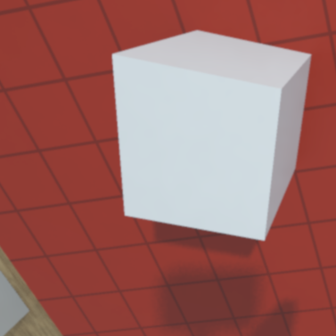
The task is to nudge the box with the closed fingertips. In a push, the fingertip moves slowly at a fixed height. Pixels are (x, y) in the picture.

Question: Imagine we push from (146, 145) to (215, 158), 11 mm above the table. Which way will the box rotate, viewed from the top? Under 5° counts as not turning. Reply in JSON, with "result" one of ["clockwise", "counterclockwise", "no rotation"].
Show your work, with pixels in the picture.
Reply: In the picture, it goes mostly right.
The center of mass is at (227, 126). Projected to the push's height, it's at (245, 109).
The push's line passes below the center of mass.
Pushing right, below the center of mass, turns it counterclockwise.
Answer: {"result": "counterclockwise"}
